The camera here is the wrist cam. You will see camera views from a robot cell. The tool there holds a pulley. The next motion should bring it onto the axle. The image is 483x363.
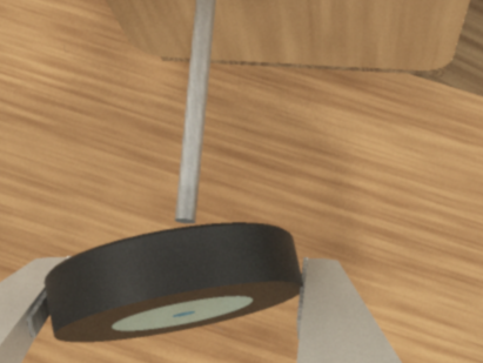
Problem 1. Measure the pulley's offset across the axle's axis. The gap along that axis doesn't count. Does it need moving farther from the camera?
No.
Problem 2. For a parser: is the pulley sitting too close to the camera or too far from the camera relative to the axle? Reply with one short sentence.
It is too far from the camera.
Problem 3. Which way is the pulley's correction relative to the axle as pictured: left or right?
Right
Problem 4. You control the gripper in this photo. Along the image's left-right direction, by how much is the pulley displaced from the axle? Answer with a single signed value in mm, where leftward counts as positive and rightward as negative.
+1.7 mm
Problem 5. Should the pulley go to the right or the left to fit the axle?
It should go to the right.
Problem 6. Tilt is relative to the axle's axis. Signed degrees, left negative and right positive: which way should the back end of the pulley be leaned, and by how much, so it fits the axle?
-16.2°
